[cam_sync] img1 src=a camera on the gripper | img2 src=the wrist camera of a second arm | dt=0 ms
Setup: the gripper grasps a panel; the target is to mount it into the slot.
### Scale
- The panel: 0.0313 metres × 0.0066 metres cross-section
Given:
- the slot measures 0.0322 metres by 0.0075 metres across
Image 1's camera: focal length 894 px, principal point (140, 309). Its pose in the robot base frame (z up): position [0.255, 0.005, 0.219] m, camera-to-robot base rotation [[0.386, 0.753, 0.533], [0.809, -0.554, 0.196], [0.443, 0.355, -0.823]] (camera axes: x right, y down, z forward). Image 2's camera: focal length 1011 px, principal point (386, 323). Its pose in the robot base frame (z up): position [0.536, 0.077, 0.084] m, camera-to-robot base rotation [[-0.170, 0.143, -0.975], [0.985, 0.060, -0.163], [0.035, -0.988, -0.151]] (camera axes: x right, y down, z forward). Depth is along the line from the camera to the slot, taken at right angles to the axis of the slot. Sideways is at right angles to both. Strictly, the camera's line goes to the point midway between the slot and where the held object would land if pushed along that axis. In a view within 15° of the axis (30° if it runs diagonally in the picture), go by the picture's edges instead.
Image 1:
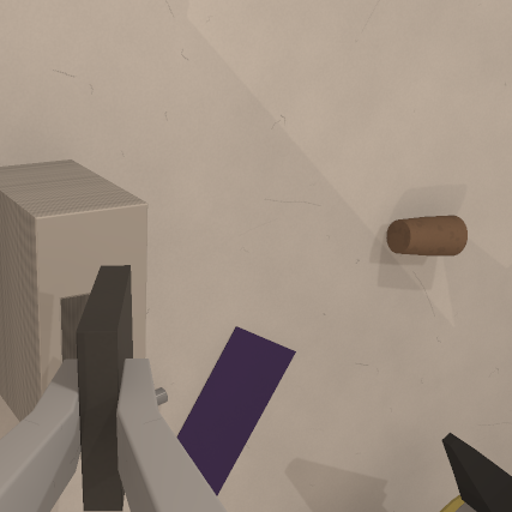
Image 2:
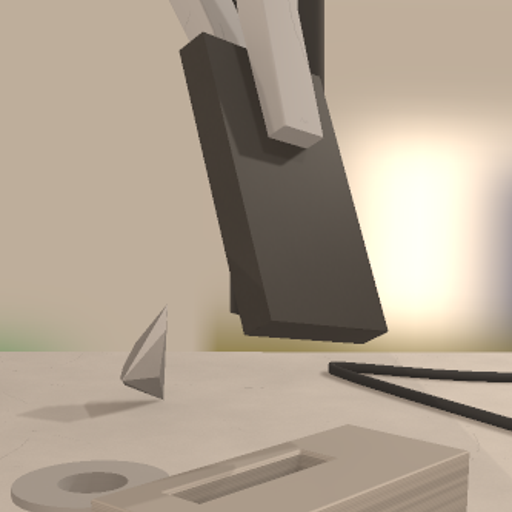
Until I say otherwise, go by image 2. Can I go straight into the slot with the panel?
No. Swing the panel's back end 14° to the right and 26° toward the viewer, pivoting on its tip. Move the panel 1.1 cm to the left and 1.1 cm toward the viewer. Then slide it straight in.
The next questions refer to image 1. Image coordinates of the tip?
(117, 334)
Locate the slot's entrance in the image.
(77, 357)
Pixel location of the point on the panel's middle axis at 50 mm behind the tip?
(102, 412)
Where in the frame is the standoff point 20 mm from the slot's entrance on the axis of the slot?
(110, 391)
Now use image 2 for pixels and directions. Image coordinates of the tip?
(320, 334)
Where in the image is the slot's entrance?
(254, 473)
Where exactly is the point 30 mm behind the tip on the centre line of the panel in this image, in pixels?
(282, 181)
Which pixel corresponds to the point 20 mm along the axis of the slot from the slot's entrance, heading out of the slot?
(256, 356)
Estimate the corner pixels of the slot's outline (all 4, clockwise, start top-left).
(166, 491), (300, 450), (332, 458), (199, 502)
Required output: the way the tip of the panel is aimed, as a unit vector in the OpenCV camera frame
[0.25, 0.93, -0.27]
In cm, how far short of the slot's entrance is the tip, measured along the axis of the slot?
2.2 cm
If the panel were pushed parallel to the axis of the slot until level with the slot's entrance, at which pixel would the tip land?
(317, 455)
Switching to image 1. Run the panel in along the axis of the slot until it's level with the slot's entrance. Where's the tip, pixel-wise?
(79, 299)
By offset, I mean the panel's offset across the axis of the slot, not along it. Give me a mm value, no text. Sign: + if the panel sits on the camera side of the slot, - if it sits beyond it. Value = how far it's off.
11
